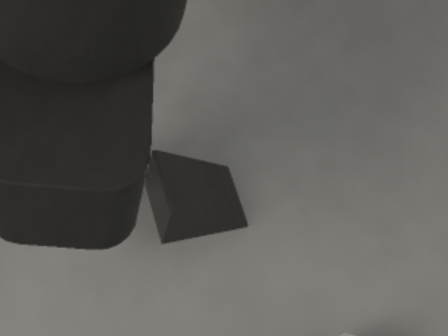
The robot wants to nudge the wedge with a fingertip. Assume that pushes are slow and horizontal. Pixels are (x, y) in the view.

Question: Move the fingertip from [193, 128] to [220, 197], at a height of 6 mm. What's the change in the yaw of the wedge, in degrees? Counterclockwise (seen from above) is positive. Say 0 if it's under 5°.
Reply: -43
